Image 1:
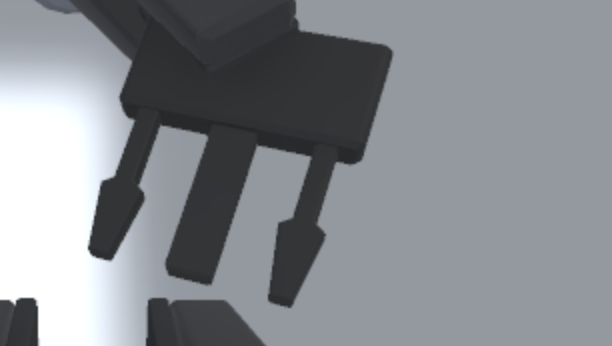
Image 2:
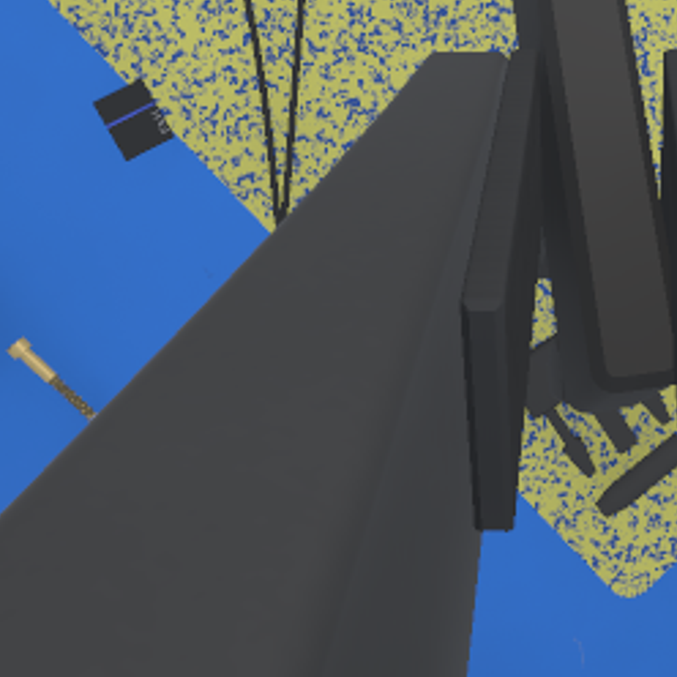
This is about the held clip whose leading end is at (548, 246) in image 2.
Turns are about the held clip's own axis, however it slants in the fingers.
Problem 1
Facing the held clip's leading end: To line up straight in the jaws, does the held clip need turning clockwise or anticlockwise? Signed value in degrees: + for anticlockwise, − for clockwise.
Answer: 8.5
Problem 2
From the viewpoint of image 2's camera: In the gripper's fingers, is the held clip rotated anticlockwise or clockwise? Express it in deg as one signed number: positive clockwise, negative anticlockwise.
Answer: -8.5
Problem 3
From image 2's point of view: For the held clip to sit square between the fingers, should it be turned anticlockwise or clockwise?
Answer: clockwise
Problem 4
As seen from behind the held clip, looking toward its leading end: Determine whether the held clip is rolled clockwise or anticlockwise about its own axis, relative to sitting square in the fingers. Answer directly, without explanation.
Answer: anticlockwise
